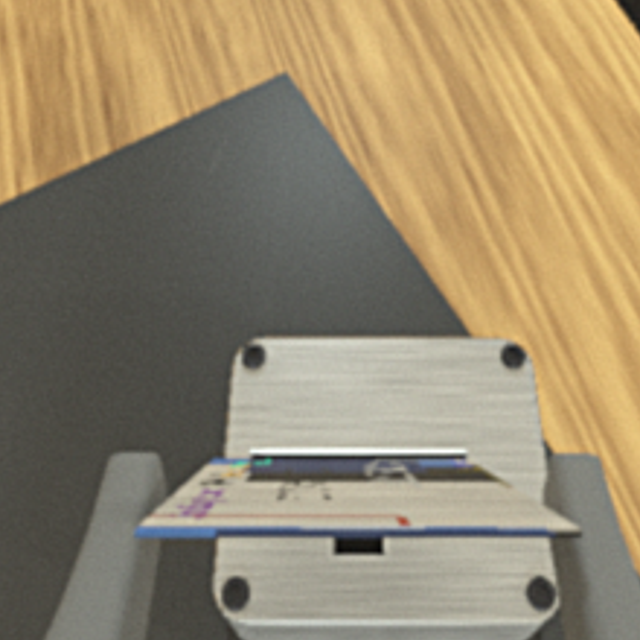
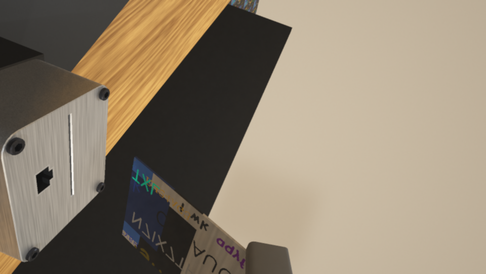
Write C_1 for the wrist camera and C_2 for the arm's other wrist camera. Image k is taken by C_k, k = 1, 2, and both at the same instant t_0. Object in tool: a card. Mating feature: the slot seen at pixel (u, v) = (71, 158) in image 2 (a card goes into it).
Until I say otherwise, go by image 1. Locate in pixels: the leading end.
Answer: (342, 461)

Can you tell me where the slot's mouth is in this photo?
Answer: (358, 454)

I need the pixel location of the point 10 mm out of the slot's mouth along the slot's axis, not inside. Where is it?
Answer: (358, 442)

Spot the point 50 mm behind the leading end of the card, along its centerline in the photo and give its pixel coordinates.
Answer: (350, 493)

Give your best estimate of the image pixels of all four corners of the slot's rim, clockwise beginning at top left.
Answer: (255, 452), (461, 452), (461, 457), (255, 457)

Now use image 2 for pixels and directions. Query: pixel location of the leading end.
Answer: (128, 198)

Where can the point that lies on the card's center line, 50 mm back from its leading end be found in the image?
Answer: (206, 271)

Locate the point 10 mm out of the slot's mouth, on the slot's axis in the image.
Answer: (88, 166)

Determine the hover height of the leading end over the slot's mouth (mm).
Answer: 40 mm

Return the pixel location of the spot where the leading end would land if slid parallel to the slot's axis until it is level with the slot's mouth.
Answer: (52, 167)

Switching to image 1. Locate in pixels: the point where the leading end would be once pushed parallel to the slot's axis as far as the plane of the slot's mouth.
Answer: (344, 508)

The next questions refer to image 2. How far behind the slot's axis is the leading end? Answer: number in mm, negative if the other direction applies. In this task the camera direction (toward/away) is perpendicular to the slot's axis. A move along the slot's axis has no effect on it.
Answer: -11

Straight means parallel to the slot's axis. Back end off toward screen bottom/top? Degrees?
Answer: Toward screen bottom, 17°

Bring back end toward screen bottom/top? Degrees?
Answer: Toward screen top, 17°

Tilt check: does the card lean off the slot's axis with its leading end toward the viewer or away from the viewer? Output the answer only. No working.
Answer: Away

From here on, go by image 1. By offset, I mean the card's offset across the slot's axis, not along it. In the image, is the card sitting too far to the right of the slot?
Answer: No

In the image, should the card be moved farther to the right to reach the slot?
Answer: Yes
